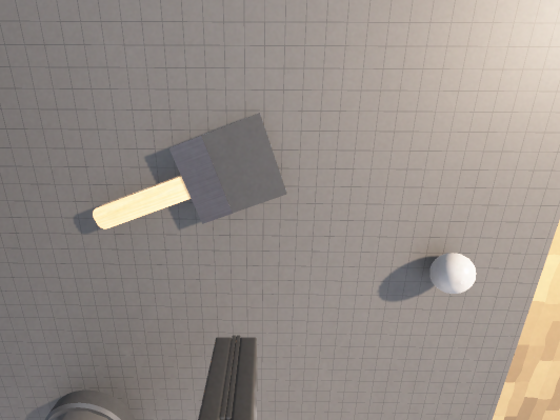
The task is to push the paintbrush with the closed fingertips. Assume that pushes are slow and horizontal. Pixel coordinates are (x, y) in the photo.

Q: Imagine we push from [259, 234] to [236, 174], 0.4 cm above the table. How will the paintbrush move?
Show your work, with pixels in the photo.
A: In the photo, it goes mostly up.
The center of mass is at [201, 180].
The push's line passes right of the center of mass.
Pushing up, right of the center of mass, turns it counterclockwise.
Answer: It slides, and turns counterclockwise by about 20° (seen from above).
